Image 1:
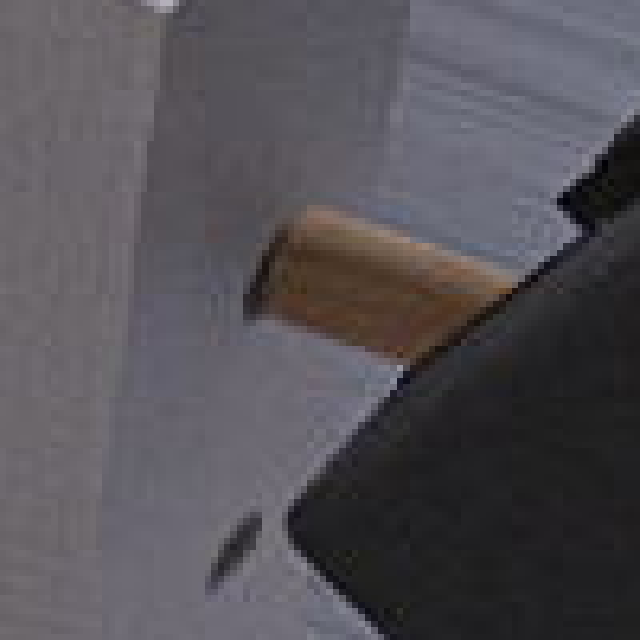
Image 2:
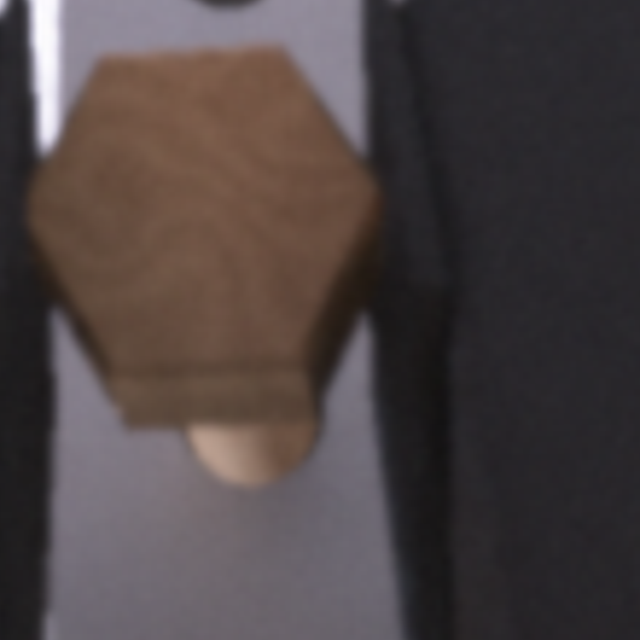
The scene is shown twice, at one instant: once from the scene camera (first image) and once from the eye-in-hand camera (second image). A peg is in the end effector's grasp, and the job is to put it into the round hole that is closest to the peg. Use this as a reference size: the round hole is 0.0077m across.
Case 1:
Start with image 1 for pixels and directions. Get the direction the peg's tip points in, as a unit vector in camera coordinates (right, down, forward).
[-0.82, -0.35, 0.45]
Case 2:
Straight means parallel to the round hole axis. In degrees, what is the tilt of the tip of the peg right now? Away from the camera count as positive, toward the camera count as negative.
+6.4°
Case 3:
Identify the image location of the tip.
(295, 263)
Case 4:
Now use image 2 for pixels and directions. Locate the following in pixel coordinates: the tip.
(251, 415)
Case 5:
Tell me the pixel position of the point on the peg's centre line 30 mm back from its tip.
(199, 210)
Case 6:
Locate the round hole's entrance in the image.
(251, 408)
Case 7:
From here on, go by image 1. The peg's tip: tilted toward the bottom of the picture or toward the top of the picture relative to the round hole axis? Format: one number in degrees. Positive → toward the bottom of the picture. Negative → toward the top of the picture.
9.8
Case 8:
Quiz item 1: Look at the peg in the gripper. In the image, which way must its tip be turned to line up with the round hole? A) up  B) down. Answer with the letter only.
A
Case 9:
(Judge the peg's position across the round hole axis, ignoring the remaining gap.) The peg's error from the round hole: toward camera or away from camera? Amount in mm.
Toward camera, 0.6 mm.
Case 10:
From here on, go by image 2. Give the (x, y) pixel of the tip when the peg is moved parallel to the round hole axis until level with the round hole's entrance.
(251, 423)
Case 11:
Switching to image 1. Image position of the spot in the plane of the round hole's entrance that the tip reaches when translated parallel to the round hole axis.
(283, 256)
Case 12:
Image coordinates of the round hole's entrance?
(281, 264)
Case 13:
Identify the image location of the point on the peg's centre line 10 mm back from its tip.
(453, 318)
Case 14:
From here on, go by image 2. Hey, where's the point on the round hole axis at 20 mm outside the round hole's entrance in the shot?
(246, 200)
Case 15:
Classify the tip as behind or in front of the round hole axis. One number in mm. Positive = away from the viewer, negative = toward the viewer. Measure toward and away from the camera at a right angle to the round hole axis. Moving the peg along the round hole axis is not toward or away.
-0.8
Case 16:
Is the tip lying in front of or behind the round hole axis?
In front
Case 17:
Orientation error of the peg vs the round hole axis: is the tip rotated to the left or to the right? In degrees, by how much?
Right, 3.8°
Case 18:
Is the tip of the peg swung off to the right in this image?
Yes.
